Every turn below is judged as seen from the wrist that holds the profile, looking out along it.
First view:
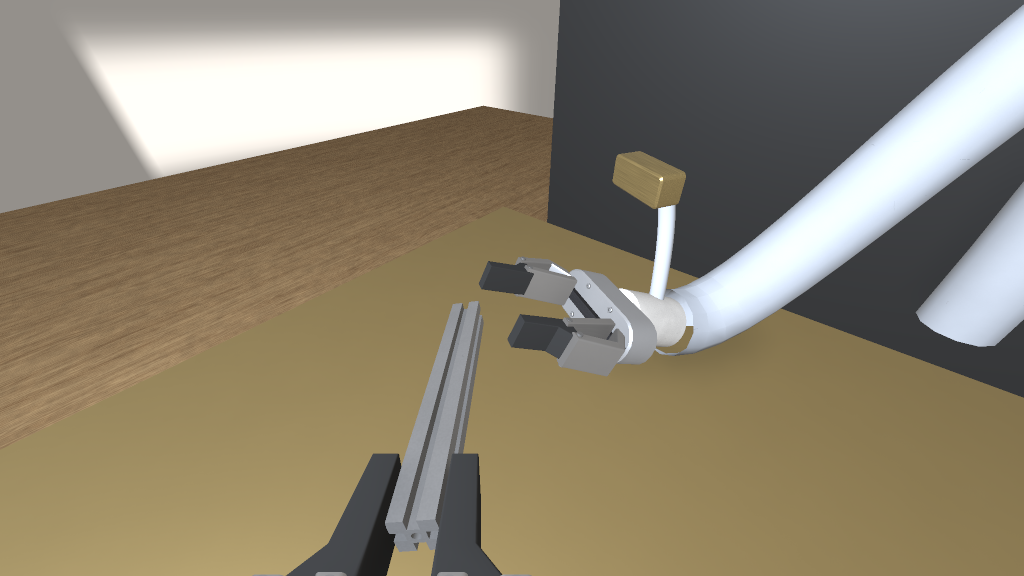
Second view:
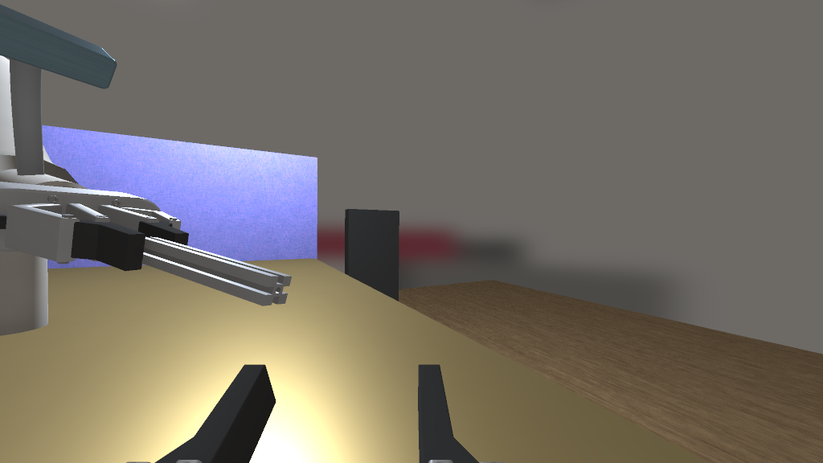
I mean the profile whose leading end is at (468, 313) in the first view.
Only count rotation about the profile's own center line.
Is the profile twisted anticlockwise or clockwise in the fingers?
Anticlockwise
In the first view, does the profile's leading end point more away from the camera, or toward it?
Away
